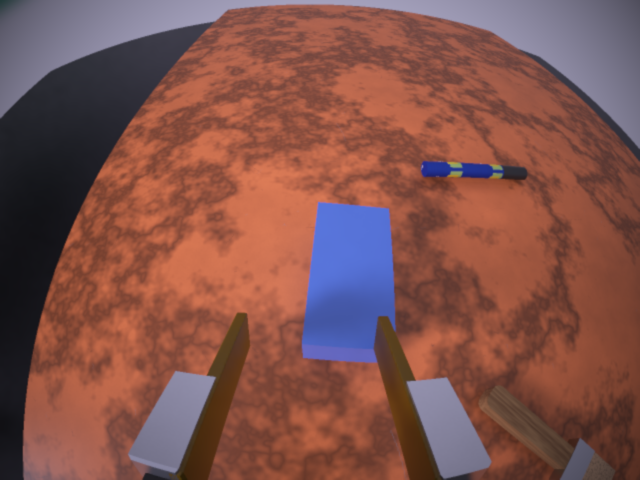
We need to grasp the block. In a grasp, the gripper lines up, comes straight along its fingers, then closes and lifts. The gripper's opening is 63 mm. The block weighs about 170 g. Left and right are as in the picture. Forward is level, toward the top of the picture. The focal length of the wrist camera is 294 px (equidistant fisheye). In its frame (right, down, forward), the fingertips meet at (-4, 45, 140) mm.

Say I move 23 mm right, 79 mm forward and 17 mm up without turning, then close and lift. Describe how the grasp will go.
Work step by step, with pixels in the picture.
Open fingertips: (300, 190) and (404, 194)
Their height above the table: 68 mm
Way in: clear.
Between the pads: nothing. They close 31 mm to the side of it.
Answer: The fingers miss it, and close on air.

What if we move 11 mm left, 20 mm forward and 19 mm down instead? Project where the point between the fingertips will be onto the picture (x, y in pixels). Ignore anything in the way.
(293, 308)

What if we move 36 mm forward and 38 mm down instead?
(312, 296)
